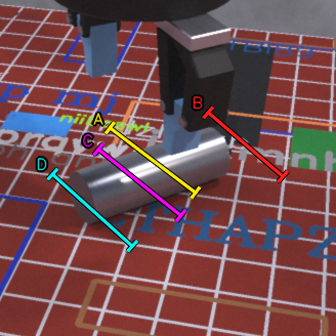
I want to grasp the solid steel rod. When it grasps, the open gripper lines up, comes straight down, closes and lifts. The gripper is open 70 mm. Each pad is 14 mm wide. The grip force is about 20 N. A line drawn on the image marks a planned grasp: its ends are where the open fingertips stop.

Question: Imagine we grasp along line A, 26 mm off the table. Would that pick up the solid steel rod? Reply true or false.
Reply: false
